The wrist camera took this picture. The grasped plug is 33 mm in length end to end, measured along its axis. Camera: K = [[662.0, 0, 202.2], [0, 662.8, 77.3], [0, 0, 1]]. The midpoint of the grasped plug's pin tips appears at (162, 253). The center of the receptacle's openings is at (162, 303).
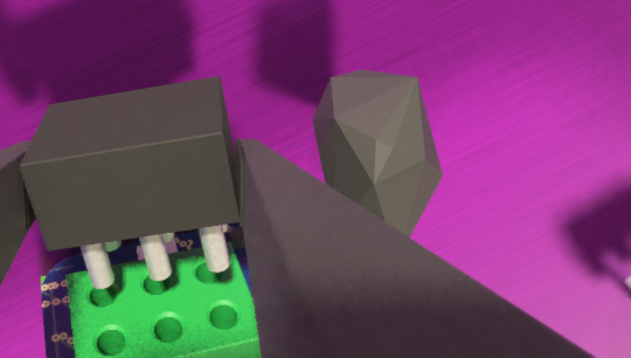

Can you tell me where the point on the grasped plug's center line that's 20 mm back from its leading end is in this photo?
(141, 174)
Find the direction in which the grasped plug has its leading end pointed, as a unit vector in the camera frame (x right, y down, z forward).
[0.18, 0.90, 0.39]
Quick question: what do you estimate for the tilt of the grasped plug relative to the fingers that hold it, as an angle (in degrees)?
77 degrees
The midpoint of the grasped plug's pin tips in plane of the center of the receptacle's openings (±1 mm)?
no
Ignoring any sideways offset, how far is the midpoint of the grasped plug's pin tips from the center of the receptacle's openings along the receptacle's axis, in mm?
10 mm
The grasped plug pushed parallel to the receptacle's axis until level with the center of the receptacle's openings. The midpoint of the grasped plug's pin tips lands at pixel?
(163, 284)
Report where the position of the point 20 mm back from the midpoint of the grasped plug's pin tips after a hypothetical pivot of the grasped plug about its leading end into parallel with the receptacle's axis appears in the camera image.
(159, 184)
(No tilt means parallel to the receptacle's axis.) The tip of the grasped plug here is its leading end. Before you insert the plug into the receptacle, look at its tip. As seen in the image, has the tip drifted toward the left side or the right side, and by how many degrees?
The right side, 10 degrees
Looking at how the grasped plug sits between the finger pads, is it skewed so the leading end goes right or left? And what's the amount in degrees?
right, 10 degrees
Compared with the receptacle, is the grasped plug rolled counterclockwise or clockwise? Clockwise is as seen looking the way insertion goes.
clockwise
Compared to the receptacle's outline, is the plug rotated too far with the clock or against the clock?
with
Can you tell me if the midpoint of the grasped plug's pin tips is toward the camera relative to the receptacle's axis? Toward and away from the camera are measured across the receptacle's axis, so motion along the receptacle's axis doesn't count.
no
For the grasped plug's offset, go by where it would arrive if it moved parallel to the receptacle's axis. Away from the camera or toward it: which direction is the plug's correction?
Toward the camera.
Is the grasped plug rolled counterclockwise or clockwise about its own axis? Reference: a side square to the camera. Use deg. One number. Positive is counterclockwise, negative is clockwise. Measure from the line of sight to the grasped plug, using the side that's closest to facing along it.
-13
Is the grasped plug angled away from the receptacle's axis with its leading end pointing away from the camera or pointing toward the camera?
toward
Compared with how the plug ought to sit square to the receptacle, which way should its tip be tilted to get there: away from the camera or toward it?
Away from the camera
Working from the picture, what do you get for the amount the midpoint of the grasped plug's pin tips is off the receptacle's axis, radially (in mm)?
5 mm
